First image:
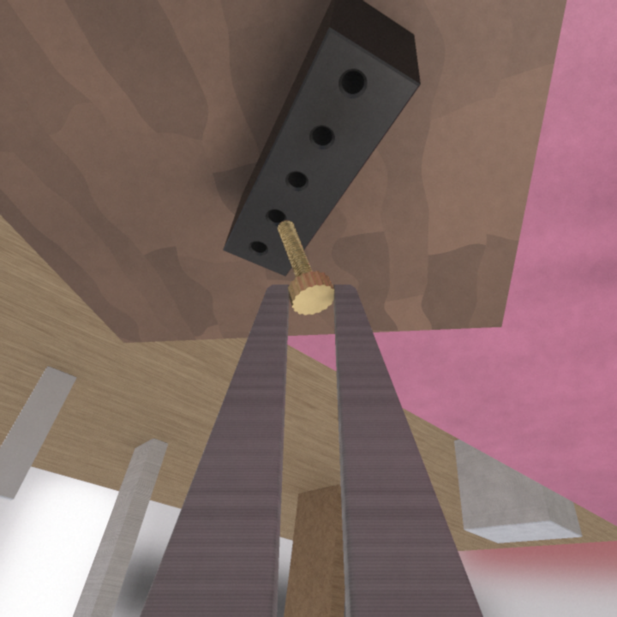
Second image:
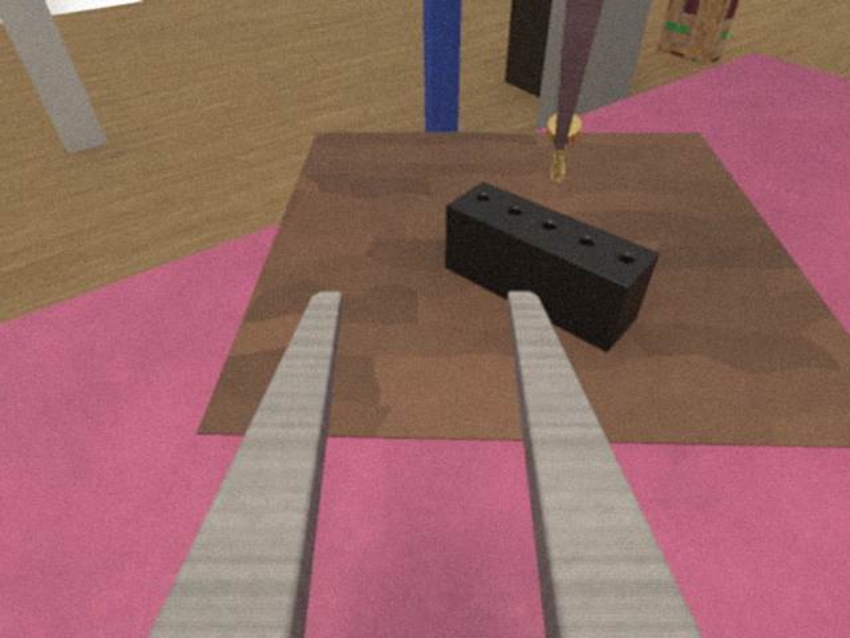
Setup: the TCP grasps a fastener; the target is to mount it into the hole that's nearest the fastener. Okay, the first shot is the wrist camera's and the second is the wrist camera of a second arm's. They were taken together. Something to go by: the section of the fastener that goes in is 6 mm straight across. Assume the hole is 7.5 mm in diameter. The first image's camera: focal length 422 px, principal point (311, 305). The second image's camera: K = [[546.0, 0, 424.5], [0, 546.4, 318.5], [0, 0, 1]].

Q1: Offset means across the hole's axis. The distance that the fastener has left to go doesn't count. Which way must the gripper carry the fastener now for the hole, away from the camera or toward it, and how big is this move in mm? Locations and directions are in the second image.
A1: Toward the camera, 0.6 mm.
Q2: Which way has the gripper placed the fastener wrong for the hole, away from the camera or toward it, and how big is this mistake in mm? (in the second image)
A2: Away from the camera, 0.6 mm.
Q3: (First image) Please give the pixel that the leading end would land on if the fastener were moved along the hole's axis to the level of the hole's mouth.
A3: (295, 182)
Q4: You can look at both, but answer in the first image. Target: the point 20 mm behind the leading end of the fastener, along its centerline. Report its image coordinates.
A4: (300, 264)
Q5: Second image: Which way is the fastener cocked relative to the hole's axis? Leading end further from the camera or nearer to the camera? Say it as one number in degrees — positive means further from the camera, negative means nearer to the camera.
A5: 23
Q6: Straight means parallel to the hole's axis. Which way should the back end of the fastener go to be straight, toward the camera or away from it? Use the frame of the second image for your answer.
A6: Away from the camera, by 23°.
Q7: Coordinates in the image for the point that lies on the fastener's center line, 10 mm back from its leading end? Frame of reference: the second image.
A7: (559, 164)
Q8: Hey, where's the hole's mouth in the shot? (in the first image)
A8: (296, 181)
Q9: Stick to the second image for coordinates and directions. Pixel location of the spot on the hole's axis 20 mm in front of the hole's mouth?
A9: (555, 191)
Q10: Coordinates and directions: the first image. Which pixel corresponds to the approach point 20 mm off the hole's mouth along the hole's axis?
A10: (290, 212)
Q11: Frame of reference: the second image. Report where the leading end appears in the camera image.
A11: (557, 177)
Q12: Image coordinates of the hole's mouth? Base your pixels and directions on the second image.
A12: (549, 225)
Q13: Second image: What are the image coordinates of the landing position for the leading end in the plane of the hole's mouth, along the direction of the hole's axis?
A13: (549, 224)
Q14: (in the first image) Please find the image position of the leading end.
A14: (285, 226)
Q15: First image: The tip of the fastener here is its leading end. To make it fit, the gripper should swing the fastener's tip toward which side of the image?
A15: Right
